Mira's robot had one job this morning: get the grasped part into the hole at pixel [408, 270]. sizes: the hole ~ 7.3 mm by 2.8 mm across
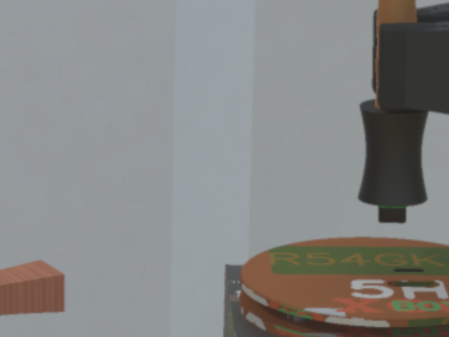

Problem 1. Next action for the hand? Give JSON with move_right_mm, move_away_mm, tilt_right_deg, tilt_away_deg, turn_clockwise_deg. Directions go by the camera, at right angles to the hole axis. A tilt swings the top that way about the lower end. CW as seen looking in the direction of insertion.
{"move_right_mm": 4.4, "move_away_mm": -5.5, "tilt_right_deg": 1, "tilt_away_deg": 1, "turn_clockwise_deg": -7}
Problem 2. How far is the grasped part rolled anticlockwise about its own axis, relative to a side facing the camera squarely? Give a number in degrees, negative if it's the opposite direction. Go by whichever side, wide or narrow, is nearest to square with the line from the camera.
-1
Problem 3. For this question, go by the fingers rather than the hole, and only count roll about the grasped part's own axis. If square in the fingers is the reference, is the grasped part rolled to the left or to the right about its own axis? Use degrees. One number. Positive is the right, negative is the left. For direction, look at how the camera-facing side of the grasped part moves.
-7
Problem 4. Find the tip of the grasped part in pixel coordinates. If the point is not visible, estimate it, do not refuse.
(392, 221)
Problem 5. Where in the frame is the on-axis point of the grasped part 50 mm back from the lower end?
(396, 17)
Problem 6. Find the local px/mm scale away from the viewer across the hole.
1.2
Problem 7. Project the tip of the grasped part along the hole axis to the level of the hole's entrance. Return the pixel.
(390, 262)
